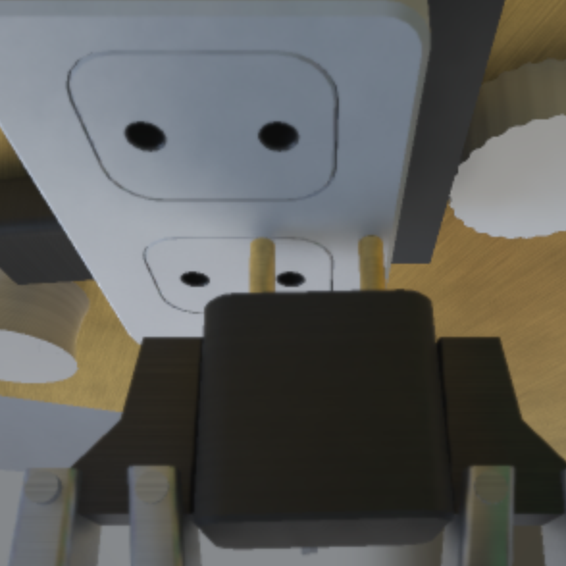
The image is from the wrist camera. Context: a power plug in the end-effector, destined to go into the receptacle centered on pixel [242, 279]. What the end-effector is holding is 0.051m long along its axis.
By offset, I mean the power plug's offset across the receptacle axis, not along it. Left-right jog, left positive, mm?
13.5 mm
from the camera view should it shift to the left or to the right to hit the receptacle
to the left
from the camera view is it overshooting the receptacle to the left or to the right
to the right
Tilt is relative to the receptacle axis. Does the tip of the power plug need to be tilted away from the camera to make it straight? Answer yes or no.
no
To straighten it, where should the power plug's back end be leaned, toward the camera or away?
It should be leaned away from the camera.
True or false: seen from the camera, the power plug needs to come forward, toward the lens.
False
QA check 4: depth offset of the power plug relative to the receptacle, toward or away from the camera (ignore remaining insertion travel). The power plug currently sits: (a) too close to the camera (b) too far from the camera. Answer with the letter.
a
